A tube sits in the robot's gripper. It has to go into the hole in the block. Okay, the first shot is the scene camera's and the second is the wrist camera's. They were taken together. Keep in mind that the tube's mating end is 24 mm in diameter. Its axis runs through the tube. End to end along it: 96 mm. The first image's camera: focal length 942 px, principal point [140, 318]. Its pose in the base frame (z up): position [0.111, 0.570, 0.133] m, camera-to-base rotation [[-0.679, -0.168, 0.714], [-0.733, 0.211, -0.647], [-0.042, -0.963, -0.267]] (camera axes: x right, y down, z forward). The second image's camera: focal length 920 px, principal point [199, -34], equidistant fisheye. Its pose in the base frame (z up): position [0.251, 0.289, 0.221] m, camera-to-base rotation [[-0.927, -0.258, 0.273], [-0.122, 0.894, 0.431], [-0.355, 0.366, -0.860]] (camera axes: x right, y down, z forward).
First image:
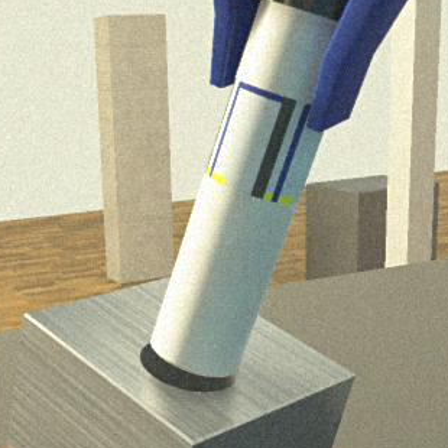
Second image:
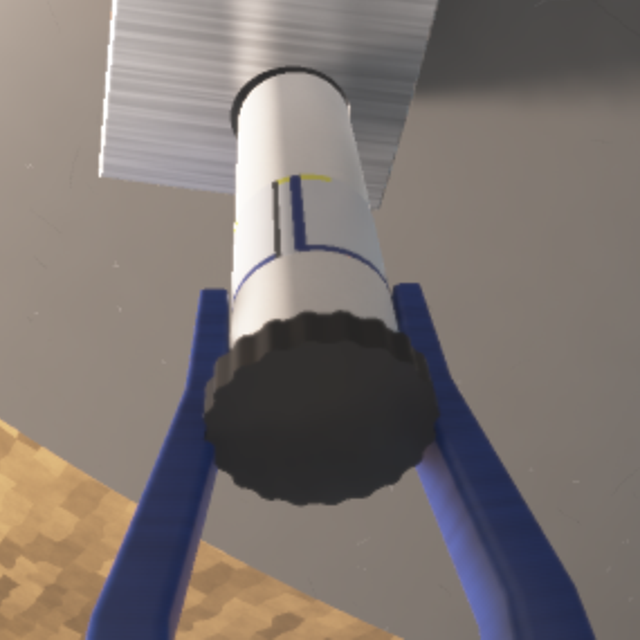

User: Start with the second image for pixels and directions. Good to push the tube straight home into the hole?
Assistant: Not yet. Tilt the tube's back end 11° away from the viewer, pivoting on its tip. Then push it straight in.

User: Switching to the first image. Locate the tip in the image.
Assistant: [193, 357]

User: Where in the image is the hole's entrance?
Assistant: [189, 363]

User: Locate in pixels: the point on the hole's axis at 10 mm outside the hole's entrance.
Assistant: [196, 331]

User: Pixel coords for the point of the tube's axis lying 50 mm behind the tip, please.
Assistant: [255, 176]

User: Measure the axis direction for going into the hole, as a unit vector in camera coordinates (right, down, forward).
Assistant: [-0.17, 0.87, 0.47]

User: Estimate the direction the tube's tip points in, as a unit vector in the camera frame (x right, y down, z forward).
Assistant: [-0.28, 0.90, 0.33]

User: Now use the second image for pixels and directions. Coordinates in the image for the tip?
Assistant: [294, 121]

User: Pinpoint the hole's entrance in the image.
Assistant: [290, 117]

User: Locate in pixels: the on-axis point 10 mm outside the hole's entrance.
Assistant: [291, 144]

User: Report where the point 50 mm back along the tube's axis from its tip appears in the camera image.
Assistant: [305, 243]

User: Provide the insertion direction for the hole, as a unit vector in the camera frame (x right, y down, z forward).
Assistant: [0.06, -0.43, 0.90]

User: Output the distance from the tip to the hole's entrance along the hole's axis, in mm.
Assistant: 2 mm

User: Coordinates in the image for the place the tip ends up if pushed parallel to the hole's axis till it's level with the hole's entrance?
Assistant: [293, 116]

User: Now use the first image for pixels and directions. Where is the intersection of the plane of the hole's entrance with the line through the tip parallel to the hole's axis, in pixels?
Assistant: [192, 364]
